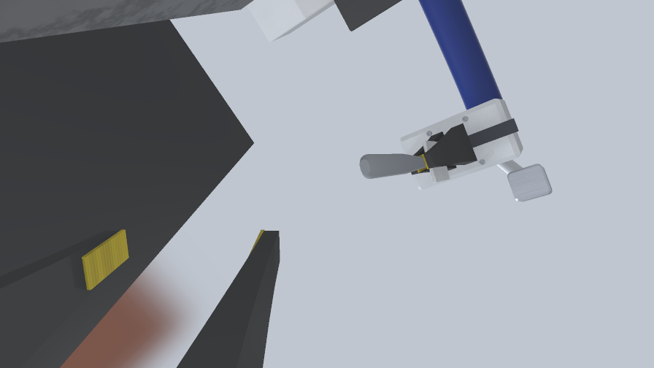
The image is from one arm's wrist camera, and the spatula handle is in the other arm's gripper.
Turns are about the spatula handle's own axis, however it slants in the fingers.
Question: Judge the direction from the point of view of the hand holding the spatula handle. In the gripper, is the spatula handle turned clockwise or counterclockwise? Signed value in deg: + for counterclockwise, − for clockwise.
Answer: +5

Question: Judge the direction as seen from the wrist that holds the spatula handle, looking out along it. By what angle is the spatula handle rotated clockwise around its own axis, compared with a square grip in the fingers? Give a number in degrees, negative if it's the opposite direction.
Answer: -5
